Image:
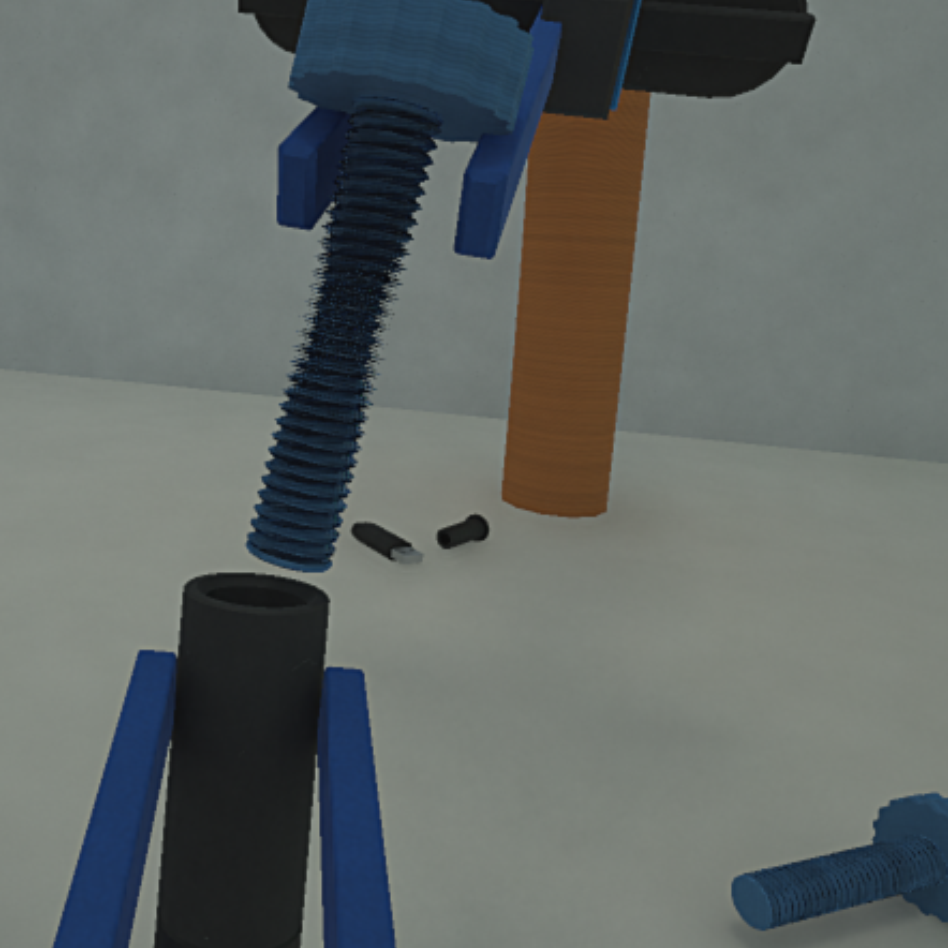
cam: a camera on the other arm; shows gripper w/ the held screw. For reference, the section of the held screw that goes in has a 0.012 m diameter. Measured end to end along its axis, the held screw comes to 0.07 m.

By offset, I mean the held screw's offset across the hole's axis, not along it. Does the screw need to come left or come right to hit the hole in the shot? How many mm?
Left, 3.7 mm
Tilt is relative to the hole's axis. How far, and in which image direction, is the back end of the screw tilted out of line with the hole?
9° to the right
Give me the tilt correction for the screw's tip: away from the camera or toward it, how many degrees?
Toward the camera, 3°
